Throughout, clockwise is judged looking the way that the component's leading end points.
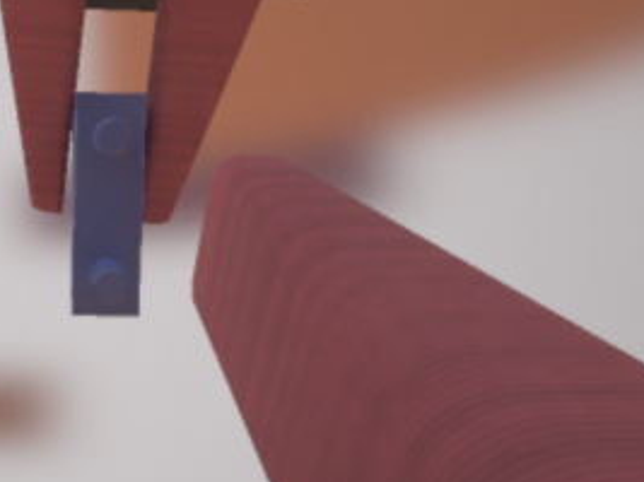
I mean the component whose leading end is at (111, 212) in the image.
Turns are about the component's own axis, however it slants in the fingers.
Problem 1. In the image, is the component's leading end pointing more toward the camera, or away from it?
toward
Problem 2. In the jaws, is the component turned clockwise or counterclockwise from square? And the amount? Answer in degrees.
6° clockwise
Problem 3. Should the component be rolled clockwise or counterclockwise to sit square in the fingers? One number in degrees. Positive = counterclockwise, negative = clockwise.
6
